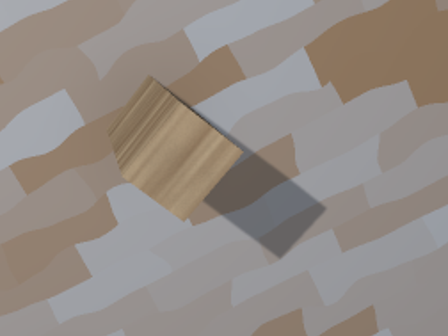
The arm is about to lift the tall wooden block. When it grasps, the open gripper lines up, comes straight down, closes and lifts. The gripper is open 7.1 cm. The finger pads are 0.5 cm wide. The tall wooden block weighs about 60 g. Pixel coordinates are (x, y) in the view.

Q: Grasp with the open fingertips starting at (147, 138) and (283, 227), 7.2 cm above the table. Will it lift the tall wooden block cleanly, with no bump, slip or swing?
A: No.
